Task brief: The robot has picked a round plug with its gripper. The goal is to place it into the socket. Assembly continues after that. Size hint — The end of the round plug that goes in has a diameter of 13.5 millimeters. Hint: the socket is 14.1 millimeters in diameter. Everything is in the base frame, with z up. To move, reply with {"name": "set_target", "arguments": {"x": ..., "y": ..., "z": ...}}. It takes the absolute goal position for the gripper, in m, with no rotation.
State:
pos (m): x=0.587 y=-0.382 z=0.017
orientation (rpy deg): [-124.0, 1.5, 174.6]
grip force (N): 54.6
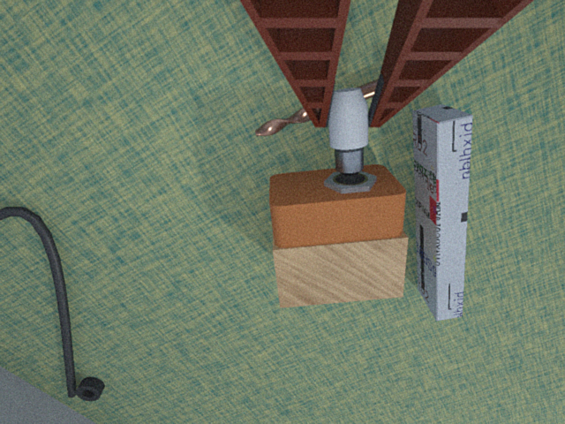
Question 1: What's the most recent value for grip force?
54.6 N

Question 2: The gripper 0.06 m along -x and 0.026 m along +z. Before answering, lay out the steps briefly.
Now at x=0.587 y=-0.382 z=0.017
Move by x=-0.060 y=0.000 z=0.026
x: 0.587 - 0.060 = 0.527
y: -0.382 + 0.000 = -0.382
z: 0.017 + 0.026 = 0.043
=> {"name": "set_target", "arguments": {"x": 0.527, "y": -0.382, "z": 0.043}}
